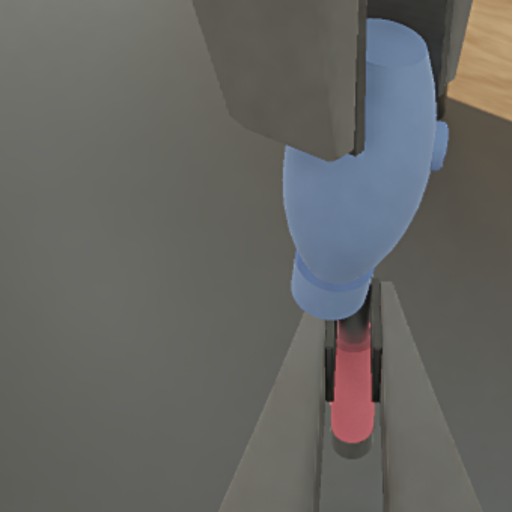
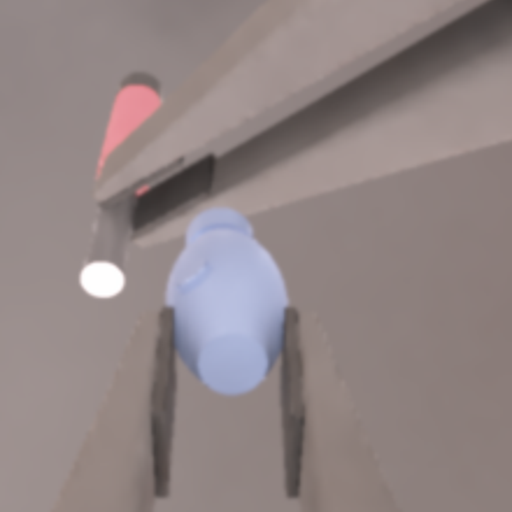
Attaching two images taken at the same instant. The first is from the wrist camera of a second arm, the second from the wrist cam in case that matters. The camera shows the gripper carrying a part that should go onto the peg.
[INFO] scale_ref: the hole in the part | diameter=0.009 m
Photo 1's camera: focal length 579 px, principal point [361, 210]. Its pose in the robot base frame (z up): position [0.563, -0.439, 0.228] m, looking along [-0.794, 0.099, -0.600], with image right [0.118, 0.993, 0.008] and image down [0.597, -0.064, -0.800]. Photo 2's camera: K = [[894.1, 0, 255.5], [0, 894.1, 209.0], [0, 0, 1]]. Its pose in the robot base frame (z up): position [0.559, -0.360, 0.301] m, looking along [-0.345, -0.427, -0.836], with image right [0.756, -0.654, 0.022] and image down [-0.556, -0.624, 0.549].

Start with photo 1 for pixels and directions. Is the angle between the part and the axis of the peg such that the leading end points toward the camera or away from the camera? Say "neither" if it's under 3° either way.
away
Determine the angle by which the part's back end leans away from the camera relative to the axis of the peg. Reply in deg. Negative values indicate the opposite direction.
-10
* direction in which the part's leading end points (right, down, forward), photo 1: [-0.17, 0.67, 0.72]
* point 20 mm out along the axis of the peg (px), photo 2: [88, 343]
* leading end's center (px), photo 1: [328, 288]
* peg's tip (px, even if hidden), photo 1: [355, 207]
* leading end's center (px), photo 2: [219, 239]
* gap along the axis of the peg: 1.9 mm
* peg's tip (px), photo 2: [102, 279]
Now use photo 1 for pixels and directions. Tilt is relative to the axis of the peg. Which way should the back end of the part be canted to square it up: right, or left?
It should be canted left.
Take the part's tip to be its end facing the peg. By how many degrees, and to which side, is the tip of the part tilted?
9° to the left
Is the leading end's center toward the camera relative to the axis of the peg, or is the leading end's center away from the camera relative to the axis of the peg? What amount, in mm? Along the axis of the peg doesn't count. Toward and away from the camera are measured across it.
toward, 26.7 mm
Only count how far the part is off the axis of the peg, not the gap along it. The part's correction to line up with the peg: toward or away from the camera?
Away
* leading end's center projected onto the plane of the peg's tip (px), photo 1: [329, 295]
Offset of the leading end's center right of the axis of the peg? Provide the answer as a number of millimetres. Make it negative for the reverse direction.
-5.2
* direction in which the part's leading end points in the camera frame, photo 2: [-0.08, -0.34, 0.94]
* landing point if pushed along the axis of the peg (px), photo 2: [219, 233]
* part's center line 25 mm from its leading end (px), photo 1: [350, 191]
